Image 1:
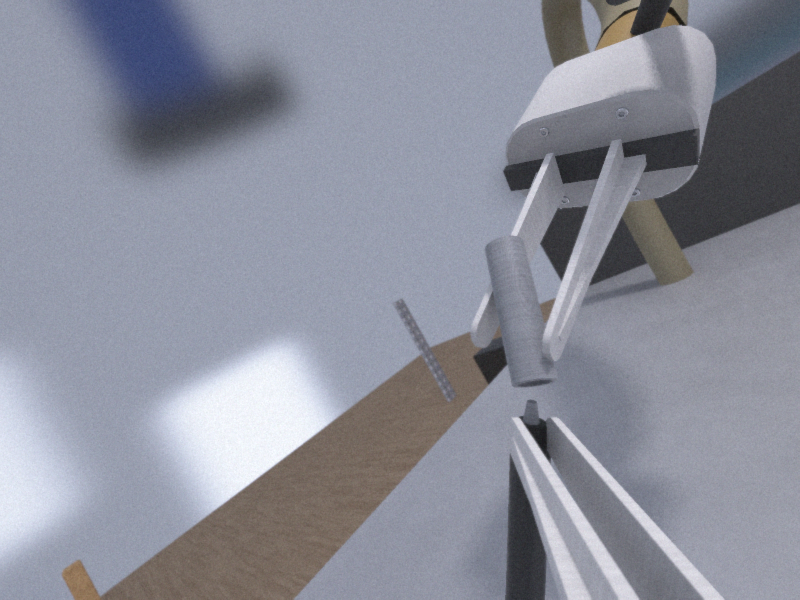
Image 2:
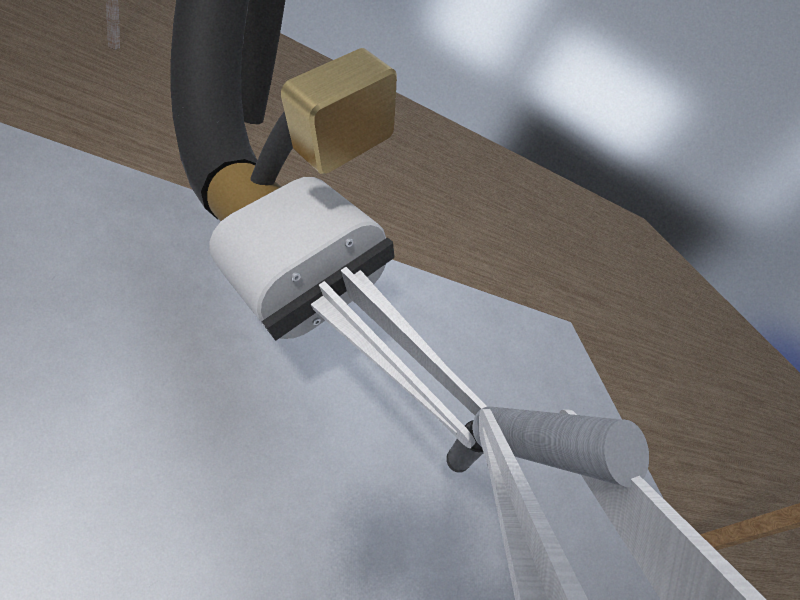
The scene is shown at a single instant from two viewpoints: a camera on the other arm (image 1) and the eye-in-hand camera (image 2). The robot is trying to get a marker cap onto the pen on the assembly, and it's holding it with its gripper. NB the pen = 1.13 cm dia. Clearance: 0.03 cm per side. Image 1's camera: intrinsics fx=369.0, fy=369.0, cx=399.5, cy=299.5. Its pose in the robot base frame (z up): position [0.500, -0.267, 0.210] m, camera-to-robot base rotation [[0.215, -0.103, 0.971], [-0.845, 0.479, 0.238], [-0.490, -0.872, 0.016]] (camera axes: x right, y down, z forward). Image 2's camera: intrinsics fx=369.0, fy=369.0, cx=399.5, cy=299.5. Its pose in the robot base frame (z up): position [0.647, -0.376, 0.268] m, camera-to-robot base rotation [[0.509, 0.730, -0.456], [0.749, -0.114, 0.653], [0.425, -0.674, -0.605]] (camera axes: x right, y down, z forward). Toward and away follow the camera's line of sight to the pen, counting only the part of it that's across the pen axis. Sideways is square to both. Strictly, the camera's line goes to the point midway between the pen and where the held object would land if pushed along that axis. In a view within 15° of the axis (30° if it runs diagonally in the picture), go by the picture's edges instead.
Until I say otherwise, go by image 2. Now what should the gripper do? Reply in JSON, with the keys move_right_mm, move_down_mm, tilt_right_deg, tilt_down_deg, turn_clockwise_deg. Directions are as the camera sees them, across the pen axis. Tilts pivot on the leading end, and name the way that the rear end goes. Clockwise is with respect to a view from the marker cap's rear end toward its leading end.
{"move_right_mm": -0.1, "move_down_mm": -2.1, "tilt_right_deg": -23, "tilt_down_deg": -18, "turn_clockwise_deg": 0}
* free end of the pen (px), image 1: (531, 401)
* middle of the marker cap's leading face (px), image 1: (534, 383)
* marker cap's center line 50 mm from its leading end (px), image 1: (507, 260)
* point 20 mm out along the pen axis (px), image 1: (533, 345)
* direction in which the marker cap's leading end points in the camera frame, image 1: [0.08, 0.91, -0.40]
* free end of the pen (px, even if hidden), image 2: (485, 425)
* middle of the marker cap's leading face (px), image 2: (489, 427)
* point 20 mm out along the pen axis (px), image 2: (496, 412)
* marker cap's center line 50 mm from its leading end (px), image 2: (603, 448)
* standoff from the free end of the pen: 6.0 mm
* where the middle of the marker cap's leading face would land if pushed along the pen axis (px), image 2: (486, 431)
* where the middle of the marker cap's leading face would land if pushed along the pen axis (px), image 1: (534, 399)

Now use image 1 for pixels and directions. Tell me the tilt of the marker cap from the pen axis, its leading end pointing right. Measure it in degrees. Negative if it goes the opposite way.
14.2

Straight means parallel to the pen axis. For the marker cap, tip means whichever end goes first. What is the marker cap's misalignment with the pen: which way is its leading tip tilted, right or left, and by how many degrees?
Right, 14.2 degrees
